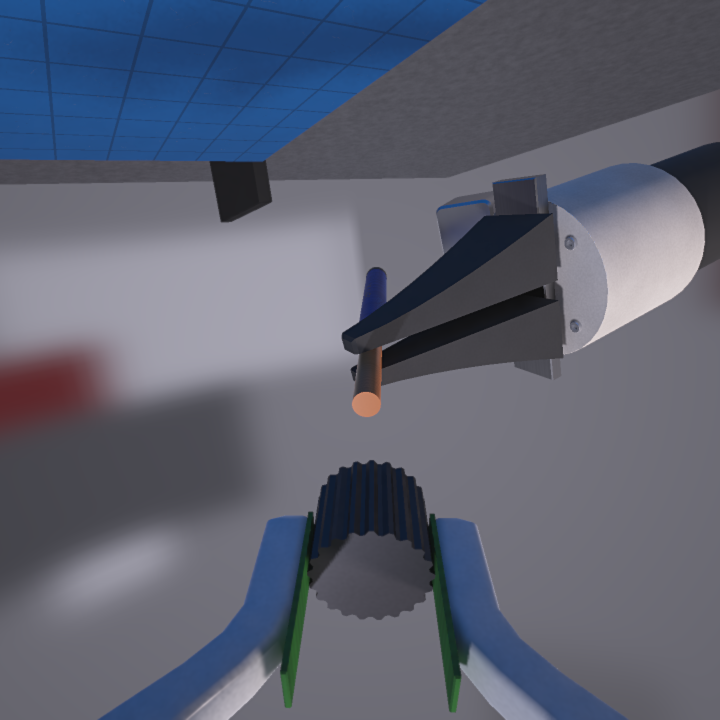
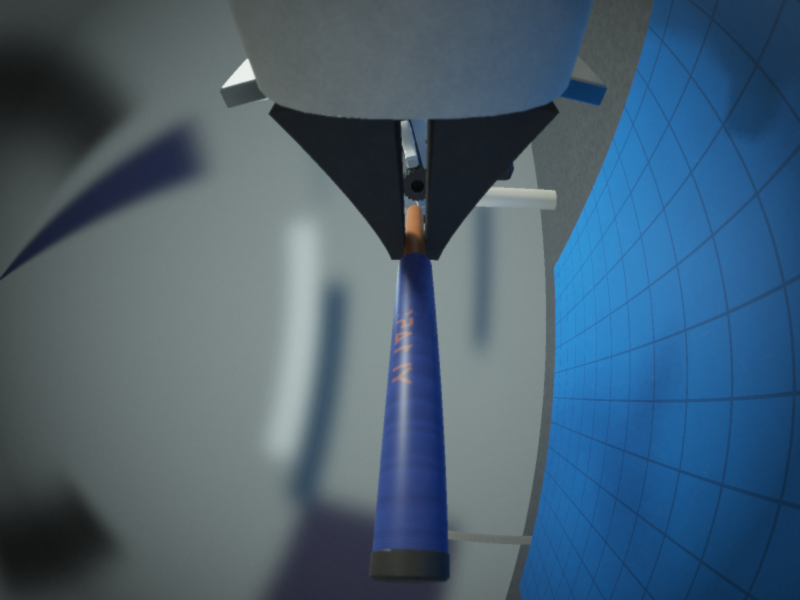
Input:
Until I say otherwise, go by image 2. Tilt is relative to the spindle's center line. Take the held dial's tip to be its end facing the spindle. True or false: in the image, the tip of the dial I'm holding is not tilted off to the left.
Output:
True
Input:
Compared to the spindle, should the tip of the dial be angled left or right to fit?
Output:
Left.
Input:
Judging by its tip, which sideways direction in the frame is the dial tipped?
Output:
Right
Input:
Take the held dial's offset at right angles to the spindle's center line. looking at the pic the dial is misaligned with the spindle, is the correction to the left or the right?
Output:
to the left
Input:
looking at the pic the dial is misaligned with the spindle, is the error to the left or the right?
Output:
to the right
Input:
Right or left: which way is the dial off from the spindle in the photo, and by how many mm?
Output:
Right, 1.8 mm
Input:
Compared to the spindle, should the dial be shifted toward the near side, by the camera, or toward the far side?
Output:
Toward the far side, 3.2 mm.
